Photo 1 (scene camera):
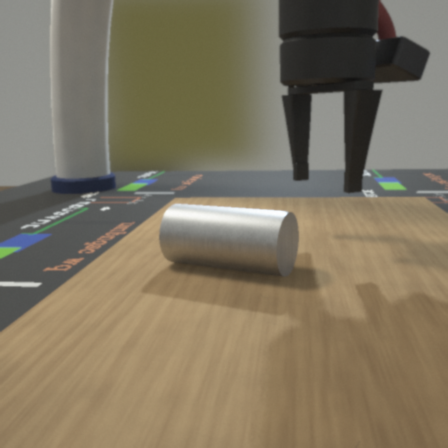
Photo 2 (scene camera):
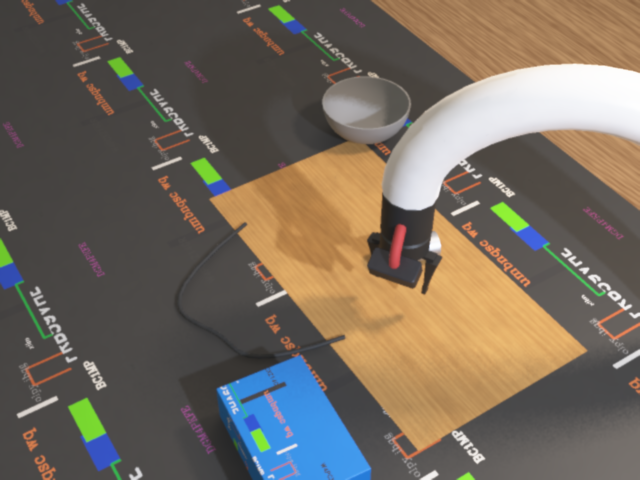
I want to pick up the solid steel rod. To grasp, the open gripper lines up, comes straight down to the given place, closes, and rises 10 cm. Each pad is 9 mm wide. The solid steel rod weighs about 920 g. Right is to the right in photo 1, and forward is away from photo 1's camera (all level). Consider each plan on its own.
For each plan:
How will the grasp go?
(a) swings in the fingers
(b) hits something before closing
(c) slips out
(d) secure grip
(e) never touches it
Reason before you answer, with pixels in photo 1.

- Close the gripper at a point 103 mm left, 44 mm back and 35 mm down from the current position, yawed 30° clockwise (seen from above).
Open fingertips: (180, 260) and (199, 236)
Their height above the table: 11 mm
Way in: clear.
The fingers overlap it by 31 mm from their tips.
Width at the pads: 47 mm
Once gripped, the pads press on it about 10° from head-on.
Weight: about 920 g
Center of mass: (228, 238), 31 mm horizontally from the middle of where it's gripped
That's more twist than the pads can resist.
Answer: a

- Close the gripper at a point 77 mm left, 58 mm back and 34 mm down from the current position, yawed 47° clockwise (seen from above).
Open fingertips: (206, 264) and (246, 239)
Their height above the table: 12 mm
Way in: clear.
The fingers overlap it by 30 mm from their tips.
Width at the pads: 41 mm
Once gripped, the pads press on it head-on.
Weight: about 920 g
Center of mass: (228, 238), 1 mm horizontally from the middle of where it's gripped
The pads can hold that.
Answer: d

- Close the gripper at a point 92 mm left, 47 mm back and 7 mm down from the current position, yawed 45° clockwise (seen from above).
Open fingertips: (183, 219) and (224, 201)
Their height above the table: 39 mm
Way in: clear.
The fingers overlap it by 3 mm from their tips.
They meet a corner or a slope.
That's too steep for friction to hold.
Answer: c

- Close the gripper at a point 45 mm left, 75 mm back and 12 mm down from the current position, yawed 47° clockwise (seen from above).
Open fingertips: (258, 235) and (291, 213)
Their height above the table: 34 mm
Way in: clear.
The fingers overlap it by 7 mm from their tips.
They meet a corner or a slope.
That's too steep for friction to hold.
Answer: c

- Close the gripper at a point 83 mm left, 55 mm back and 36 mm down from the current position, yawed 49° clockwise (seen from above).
Open fingertips: (195, 265) and (240, 241)
Their height above the table: 10 mm
Way in: clear.
The fingers overlap it by 31 mm from their tips.
Width at the pads: 41 mm
Once gripped, the pads press on it head-on.
Weight: about 920 g
Center of mass: (228, 238), 7 mm horizontally from the middle of where it's gripped
The pads can hold that.
Answer: d

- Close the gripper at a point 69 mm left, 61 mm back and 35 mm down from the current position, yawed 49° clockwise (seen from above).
Open fingertips: (217, 266) and (259, 241)
Their height above the table: 11 mm
Way in: clear.
The fingers overlap it by 31 mm from their tips.
Width at the pads: 41 mm
Once gripped, the pads press on it head-on.
Weight: about 920 g
Center of mass: (228, 238), 8 mm horizontally from the middle of where it's gripped
The pads can hold that.
Answer: d
